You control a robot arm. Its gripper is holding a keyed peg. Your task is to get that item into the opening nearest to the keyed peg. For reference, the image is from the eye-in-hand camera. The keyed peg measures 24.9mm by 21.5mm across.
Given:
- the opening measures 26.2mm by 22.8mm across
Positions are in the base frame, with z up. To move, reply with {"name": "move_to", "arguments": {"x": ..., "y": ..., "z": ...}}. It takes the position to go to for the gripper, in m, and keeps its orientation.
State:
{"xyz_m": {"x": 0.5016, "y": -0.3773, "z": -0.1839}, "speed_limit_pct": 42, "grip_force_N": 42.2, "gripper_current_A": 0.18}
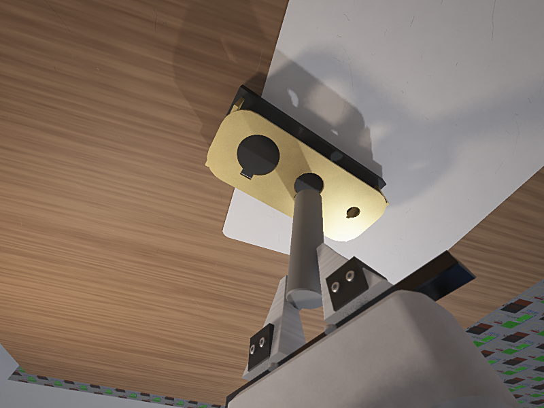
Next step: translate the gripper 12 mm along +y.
{"name": "move_to", "arguments": {"x": 0.5016, "y": -0.3653, "z": -0.1839}}
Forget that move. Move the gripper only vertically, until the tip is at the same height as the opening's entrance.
{"name": "move_to", "arguments": {"x": 0.5016, "y": -0.3773, "z": -0.1874}}
